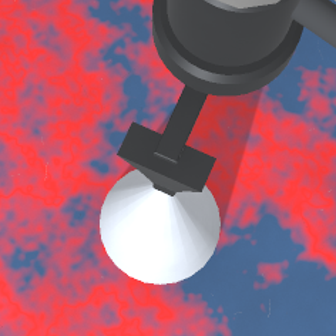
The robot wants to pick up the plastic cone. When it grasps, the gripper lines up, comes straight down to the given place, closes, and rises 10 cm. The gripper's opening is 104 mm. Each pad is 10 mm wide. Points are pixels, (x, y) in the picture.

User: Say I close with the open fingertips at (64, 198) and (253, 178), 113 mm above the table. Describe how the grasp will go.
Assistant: It's held firmly, and lifts cleanly.
